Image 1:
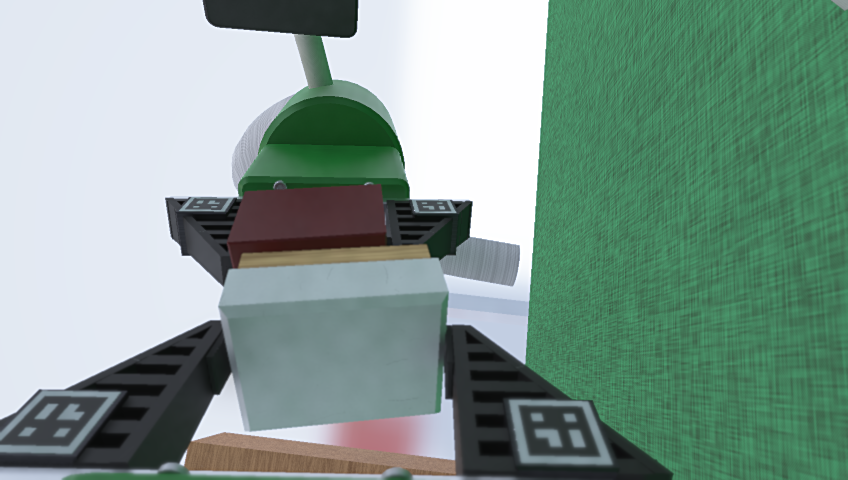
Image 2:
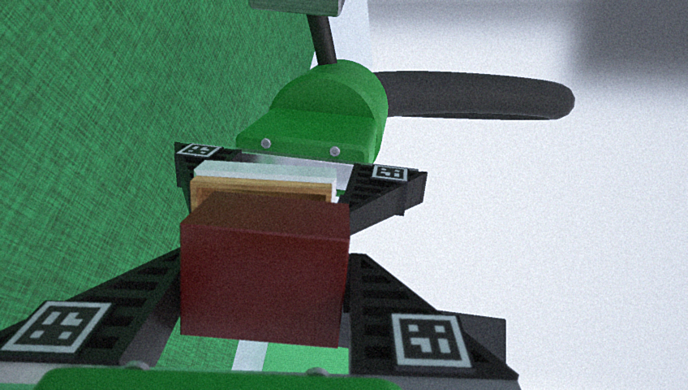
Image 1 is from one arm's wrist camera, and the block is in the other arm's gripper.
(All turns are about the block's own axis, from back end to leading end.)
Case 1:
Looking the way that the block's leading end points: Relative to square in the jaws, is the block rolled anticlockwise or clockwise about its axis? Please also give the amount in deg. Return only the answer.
clockwise, 4°

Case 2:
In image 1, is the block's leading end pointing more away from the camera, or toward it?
toward
